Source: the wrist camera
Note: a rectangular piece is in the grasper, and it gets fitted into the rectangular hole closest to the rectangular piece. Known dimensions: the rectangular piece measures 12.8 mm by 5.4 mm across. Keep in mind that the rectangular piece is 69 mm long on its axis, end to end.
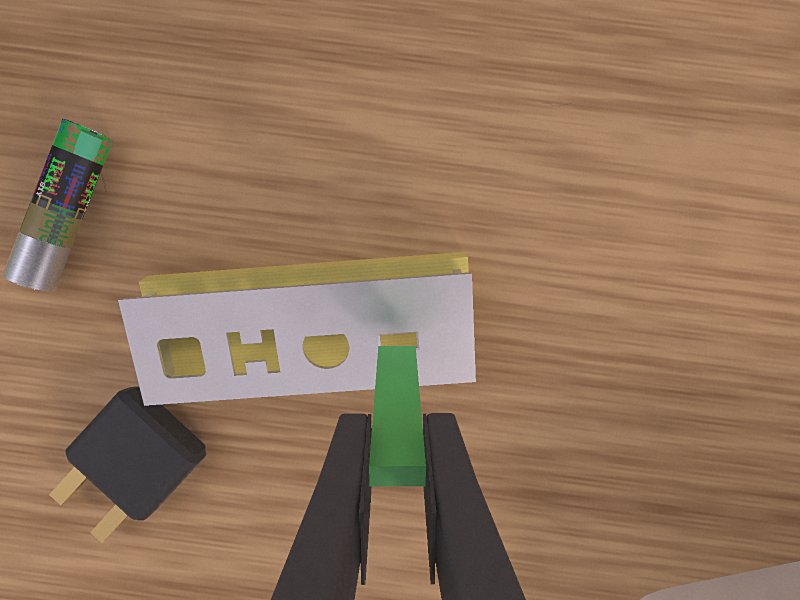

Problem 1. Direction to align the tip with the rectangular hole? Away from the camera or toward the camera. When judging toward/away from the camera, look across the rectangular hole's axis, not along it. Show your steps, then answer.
Tip at [397, 353], rectangular hole at [398, 342]
Gap along the axis ≈ 11.8 mm
Pushed straight in, it lands at [396, 339]
Its miss has a component of 2.4 px toward the camera
Scale that way ≈ 2.55 px/mm
Offset = 2.4 / 2.55 = 0.9 mm
Answer: Away
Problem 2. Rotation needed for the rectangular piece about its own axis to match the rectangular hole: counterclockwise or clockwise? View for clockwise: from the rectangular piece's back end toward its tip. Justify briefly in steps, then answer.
Across its tip, its midline runs from [378, 353] to [415, 353]
Matched to the rectangular hole, that would run from [378, 354] to [415, 351]
So it's rolled about 4° clockwise
Answer: Counterclockwise
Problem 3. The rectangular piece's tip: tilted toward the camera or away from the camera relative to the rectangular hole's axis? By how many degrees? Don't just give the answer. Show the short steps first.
If it were straight, the rectangular piece would be seen about 24° from end-on
It's seen about 24° from end-on
Its back end leans 24 - 24 = 0°
Answer: 0 deg
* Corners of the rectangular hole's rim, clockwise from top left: [379, 336], [416, 333], [417, 348], [381, 351]
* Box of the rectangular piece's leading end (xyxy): [378, 345, 415, 360]
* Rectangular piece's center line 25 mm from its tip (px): [397, 387]
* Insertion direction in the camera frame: [-0.01, -0.32, 0.95]
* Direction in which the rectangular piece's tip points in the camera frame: [-0.01, -0.32, 0.95]
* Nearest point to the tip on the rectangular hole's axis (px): [398, 355]
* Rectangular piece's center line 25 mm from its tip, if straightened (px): [397, 387]
